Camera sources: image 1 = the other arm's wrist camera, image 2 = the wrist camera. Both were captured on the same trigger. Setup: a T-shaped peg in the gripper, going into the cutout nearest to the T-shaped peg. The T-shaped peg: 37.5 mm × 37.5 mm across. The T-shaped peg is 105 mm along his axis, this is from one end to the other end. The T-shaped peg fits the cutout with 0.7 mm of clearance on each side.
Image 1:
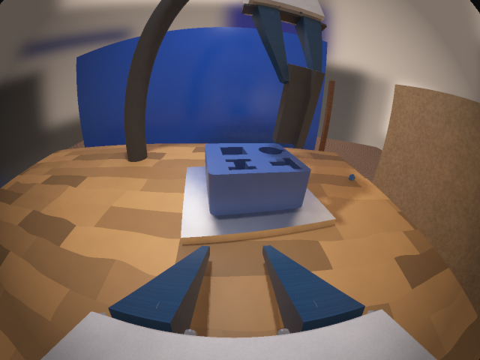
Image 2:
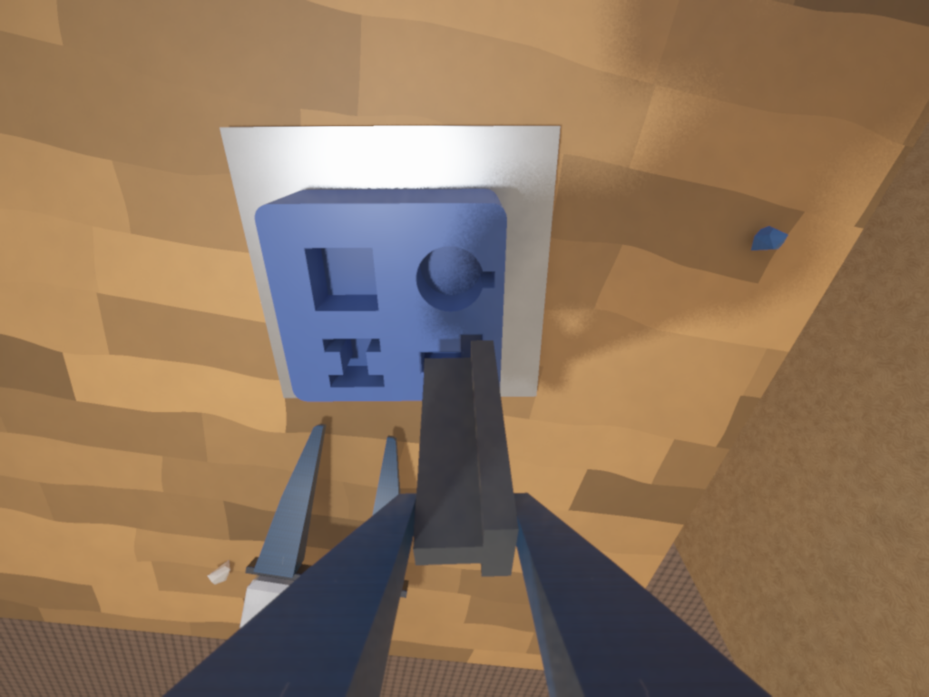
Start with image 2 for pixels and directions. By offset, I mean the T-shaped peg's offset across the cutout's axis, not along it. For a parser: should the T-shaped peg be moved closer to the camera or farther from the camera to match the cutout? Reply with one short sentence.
It should be moved farther from the camera.

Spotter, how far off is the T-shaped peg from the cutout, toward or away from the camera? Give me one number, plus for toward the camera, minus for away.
+13.2 mm

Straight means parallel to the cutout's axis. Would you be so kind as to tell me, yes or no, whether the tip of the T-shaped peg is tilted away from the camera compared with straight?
No

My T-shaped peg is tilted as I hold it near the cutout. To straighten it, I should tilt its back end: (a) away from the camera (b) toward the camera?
b

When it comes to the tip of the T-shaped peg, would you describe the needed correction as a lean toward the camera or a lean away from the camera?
Away

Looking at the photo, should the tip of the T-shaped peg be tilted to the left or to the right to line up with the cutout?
To the right.

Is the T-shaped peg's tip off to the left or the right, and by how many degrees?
The left, 2°

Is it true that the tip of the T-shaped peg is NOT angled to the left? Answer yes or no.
no

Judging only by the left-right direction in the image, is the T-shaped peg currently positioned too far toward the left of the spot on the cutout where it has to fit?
No

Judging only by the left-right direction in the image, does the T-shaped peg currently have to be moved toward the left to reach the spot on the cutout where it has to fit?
Yes

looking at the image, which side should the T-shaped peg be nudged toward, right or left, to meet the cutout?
left
